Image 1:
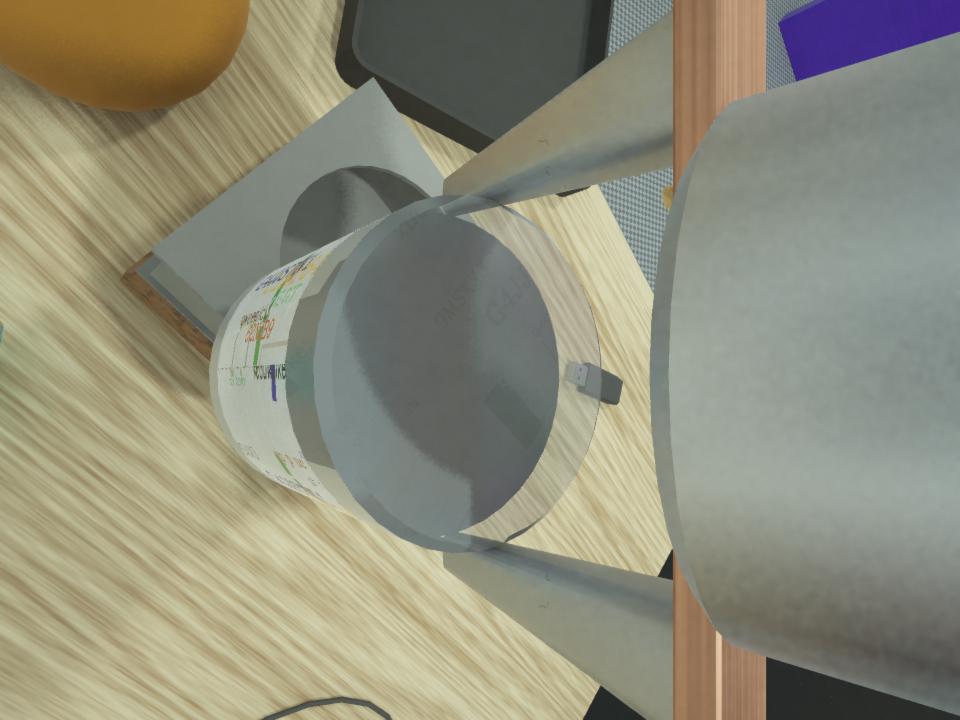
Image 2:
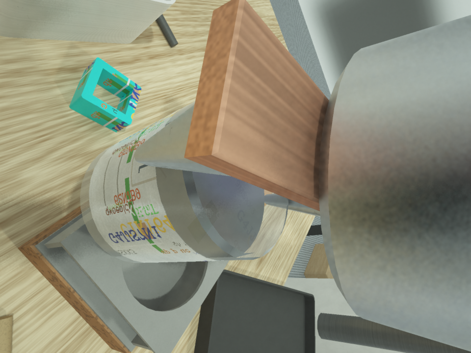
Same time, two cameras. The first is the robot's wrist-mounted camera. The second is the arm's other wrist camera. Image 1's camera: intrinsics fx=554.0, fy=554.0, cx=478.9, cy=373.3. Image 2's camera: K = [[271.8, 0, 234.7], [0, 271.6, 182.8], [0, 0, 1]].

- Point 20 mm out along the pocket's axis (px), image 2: [192, 252]
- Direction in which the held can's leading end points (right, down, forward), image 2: [-0.78, 0.19, 0.60]
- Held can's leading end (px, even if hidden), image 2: [141, 201]
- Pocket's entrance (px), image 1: [382, 269]
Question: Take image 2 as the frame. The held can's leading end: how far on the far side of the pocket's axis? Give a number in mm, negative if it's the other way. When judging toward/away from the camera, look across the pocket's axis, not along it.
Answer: -28.8
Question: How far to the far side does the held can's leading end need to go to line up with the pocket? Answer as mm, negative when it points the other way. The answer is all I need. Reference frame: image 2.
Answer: 28.8
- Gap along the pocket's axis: 17.0 mm
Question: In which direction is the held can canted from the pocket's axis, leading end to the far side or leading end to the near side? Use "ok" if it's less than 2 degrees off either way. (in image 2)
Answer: ok
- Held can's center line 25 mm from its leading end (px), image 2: [171, 193]
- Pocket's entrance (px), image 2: [171, 253]
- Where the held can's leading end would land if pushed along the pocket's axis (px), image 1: [309, 375]
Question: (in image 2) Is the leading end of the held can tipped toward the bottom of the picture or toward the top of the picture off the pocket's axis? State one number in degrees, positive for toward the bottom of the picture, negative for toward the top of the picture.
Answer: 0
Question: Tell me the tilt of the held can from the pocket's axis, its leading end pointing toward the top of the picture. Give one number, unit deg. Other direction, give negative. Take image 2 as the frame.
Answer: 0
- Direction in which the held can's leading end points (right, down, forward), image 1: [-0.61, 0.01, 0.79]
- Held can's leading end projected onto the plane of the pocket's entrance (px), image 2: [125, 205]
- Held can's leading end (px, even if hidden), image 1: [331, 375]
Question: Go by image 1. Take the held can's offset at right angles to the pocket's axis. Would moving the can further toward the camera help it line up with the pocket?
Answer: No
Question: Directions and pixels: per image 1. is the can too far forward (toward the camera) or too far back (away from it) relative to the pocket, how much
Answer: too far forward, 32.8 mm
